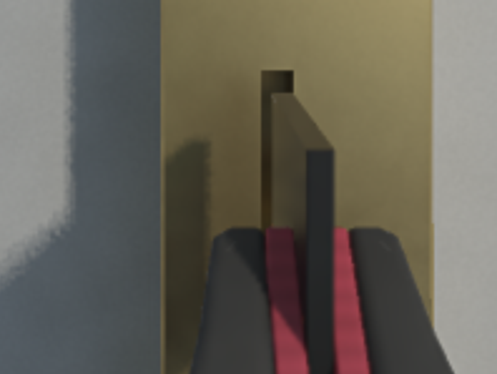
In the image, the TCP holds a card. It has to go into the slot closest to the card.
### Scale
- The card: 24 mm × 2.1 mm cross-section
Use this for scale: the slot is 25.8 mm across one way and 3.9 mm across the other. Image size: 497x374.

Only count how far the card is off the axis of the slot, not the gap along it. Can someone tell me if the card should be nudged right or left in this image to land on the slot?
It should be nudged right.
